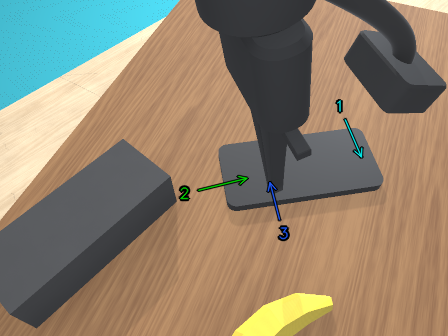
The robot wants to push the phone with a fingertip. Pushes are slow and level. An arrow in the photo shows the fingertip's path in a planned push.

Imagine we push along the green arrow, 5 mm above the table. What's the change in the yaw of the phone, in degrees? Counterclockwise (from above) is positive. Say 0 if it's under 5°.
0

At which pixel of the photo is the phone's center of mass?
[298, 167]

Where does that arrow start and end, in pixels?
From [198, 190] to [246, 178]
